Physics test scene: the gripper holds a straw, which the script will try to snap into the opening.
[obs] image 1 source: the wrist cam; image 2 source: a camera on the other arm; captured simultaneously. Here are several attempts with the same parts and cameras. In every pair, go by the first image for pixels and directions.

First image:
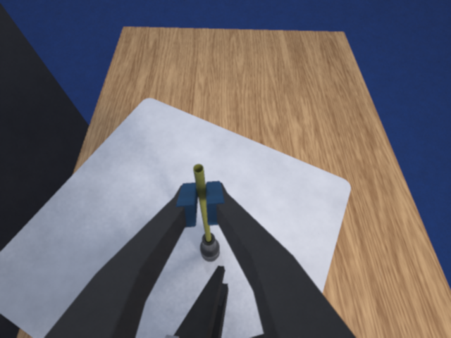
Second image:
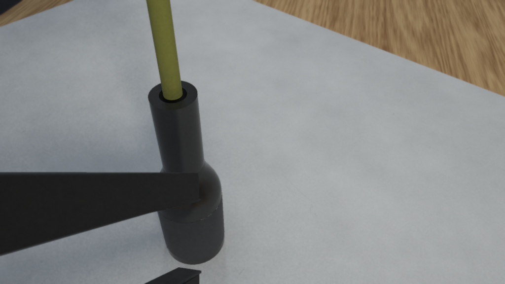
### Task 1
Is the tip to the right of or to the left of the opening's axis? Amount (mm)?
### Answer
0 mm

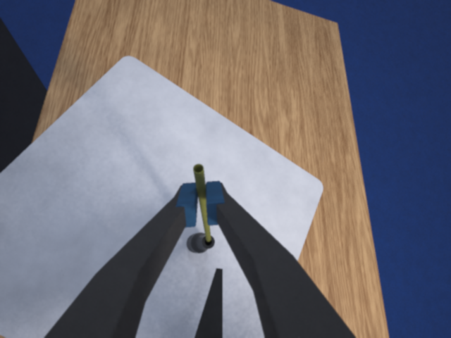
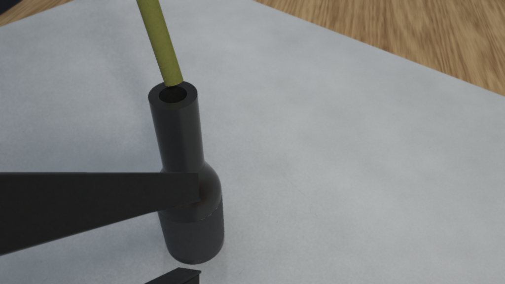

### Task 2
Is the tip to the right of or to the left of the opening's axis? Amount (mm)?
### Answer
0 mm

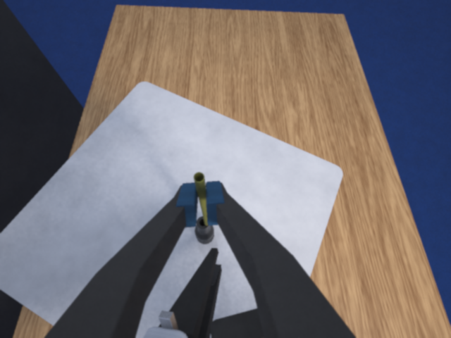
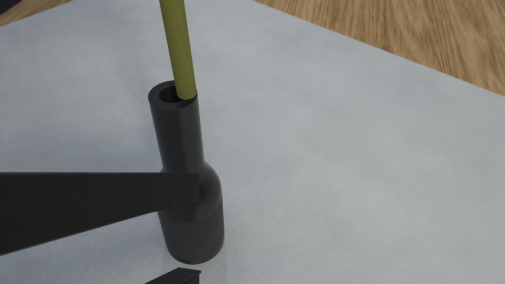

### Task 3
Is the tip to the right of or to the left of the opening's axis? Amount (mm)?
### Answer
Right, 5 mm

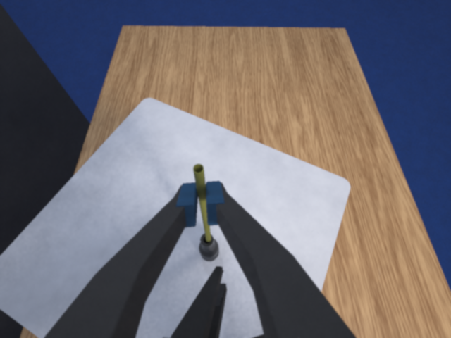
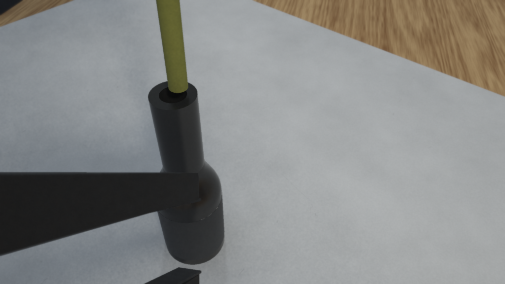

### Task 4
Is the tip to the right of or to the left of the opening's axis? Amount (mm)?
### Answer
Right, 2 mm
